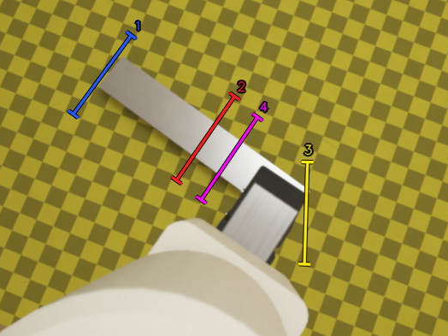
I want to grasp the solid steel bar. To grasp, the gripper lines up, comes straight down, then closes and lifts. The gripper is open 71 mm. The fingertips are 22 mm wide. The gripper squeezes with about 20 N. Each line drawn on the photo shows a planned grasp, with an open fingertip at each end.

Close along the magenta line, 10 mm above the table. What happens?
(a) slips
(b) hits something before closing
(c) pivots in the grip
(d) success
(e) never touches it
d
